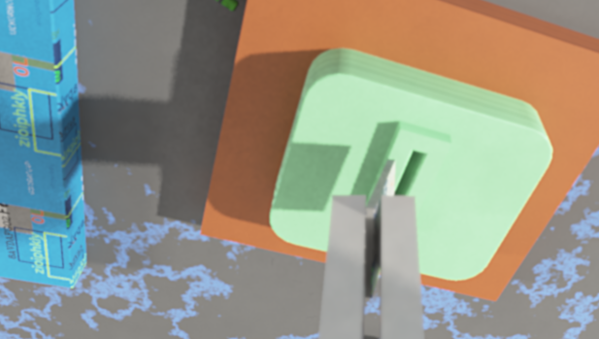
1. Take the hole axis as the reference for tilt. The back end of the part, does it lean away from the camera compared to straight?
No
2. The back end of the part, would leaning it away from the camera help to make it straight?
Yes
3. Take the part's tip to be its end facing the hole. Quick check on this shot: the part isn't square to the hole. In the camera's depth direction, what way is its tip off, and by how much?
Away from the camera, 15°
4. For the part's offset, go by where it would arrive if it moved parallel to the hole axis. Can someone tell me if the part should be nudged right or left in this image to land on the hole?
It should be nudged right.
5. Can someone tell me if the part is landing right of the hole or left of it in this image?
It's landing left of it.
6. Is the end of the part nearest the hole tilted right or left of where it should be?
right
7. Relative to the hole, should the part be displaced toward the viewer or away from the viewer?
Away from the viewer
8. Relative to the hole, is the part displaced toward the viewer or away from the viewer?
Toward the viewer
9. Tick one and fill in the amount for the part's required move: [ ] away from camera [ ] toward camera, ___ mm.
Away from camera, 1.4 mm
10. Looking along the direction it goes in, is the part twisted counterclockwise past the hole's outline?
Yes.
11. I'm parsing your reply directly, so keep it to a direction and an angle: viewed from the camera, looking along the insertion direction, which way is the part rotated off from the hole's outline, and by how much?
counterclockwise 18°
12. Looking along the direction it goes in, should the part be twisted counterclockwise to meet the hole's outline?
No.
